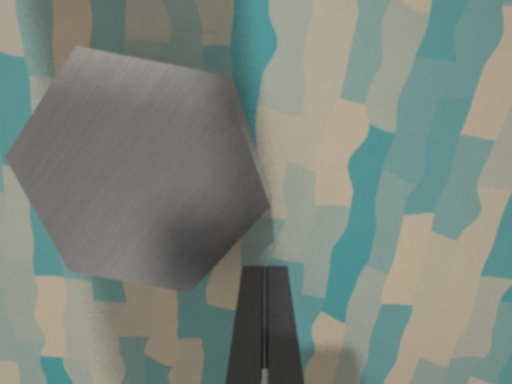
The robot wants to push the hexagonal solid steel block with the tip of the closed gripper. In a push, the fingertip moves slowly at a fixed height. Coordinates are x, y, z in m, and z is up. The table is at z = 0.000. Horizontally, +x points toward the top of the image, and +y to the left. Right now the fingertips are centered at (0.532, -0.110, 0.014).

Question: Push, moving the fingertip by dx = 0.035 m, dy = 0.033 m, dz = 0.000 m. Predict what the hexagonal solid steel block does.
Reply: It slides along with almost no turn.

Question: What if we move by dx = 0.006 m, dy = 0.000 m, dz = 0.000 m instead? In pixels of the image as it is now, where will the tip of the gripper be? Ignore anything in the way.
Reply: (264, 271)

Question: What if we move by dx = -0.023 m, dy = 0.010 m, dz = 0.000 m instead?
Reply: (236, 342)

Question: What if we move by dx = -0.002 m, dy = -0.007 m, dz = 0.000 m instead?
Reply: (286, 292)

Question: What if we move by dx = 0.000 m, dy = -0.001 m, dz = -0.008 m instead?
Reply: (267, 274)
